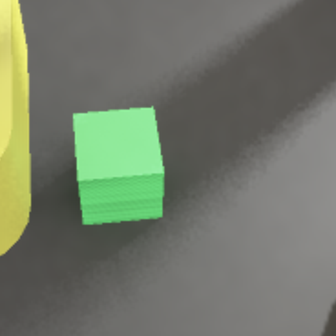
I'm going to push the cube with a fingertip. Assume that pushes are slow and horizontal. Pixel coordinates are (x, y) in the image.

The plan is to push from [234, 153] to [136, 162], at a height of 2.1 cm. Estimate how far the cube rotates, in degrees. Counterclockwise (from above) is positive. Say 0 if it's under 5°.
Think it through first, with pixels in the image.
In the image, it goes mostly left.
The center of mass is at [118, 166].
The push's line passes through the center of mass.
Pushing left, through the center of mass, slides it with almost no turn.
Answer: 0
